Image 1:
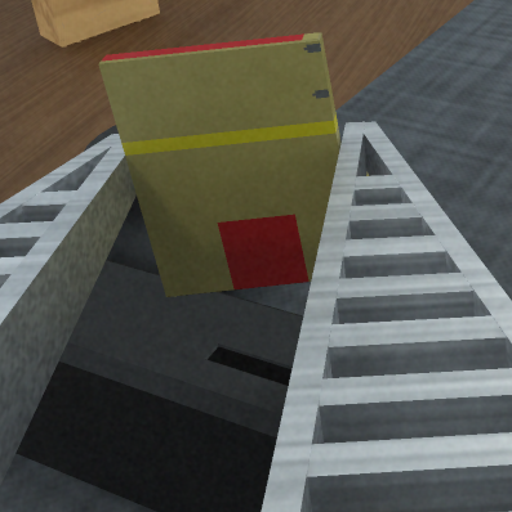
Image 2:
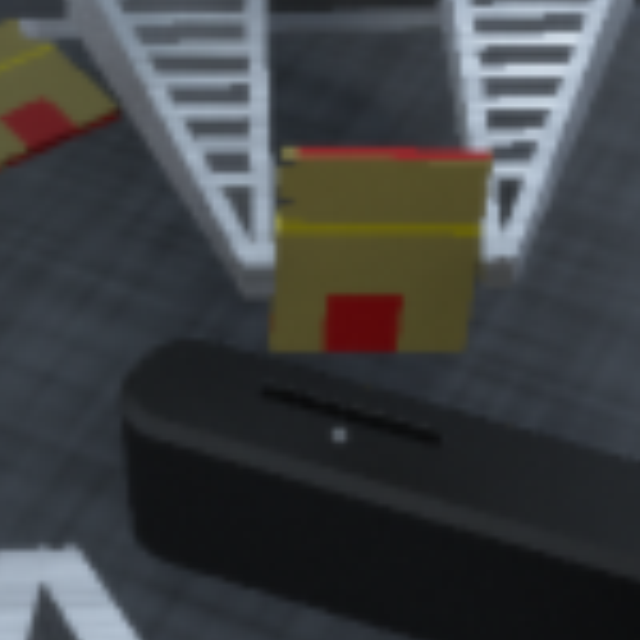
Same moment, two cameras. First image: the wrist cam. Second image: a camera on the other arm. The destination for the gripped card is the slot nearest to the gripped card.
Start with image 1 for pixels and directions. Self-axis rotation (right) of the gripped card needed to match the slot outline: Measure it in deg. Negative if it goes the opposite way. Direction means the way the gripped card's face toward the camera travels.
-24
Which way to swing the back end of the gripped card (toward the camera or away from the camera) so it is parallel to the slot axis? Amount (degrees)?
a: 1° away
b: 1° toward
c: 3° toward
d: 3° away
c
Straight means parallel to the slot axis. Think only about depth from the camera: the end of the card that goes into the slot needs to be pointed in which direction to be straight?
Away from the camera
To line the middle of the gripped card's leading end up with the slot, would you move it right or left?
Right
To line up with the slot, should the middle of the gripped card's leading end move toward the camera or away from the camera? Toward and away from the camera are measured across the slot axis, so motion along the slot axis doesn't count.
Toward
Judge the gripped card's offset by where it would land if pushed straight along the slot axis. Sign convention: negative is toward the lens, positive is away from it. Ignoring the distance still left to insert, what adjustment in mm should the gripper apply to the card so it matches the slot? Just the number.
-2
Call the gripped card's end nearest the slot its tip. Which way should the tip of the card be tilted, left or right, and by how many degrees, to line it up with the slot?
Left, 3 degrees
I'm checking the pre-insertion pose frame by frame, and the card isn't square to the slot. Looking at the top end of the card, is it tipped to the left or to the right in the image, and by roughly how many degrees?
To the left, about 3°
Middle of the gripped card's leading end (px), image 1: (265, 282)
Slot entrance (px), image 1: (290, 376)
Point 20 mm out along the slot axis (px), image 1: (271, 251)
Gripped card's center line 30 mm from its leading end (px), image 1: (214, 63)
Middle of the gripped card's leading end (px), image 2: (366, 346)
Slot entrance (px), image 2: (351, 413)
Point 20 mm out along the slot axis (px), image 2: (351, 301)
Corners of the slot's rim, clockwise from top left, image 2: (267, 382), (444, 432), (437, 445), (260, 395)
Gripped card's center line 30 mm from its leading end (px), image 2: (386, 166)
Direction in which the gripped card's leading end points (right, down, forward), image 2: [-0.09, 0.71, 0.70]
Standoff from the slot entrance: 0.014 m
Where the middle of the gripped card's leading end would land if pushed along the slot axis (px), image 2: (365, 423)
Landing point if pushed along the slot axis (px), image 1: (279, 366)
